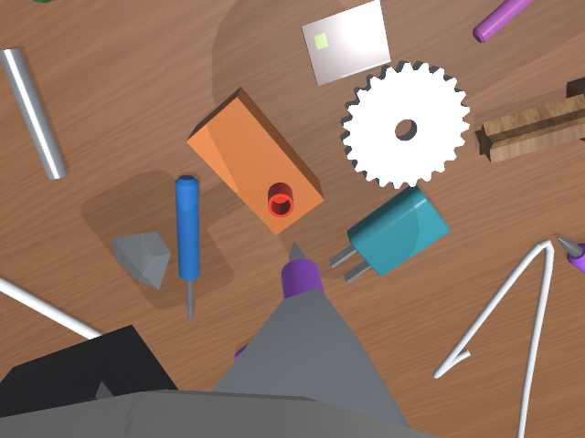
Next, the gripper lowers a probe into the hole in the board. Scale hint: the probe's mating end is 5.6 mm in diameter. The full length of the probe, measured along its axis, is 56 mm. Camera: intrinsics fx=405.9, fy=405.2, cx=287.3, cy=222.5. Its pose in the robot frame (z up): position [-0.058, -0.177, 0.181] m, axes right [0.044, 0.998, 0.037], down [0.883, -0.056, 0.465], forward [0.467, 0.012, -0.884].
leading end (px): (294, 242)
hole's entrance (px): (280, 205)
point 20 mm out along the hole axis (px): (282, 230)
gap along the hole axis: 0.017 m
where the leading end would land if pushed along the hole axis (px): (292, 221)
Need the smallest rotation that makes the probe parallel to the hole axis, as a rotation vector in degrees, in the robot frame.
[3, -6, 0]
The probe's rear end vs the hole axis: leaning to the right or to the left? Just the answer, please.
right
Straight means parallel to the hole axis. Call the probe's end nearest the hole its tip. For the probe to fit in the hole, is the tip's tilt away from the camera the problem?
No
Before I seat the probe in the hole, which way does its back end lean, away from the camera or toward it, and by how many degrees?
Away from the camera, by 6 degrees.
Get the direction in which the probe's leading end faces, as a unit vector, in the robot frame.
[-0.11, -0.06, -0.99]
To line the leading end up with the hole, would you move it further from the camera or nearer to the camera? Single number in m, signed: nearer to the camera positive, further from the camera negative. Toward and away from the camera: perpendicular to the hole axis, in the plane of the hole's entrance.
0.007
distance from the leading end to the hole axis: 0.008 m
